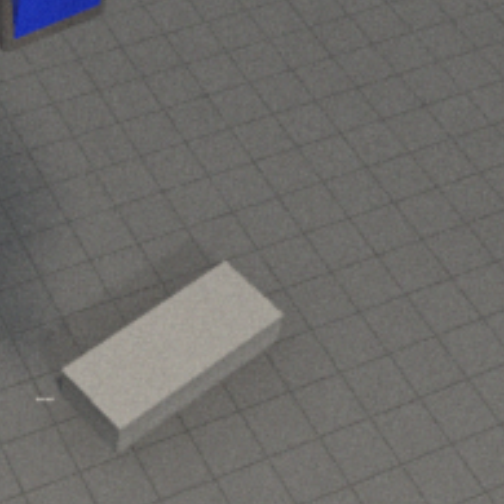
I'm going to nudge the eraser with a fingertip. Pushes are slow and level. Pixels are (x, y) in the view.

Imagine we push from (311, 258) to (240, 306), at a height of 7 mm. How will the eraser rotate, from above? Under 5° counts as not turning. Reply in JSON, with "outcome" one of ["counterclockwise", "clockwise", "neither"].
{"outcome": "neither"}

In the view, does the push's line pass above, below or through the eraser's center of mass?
Through it
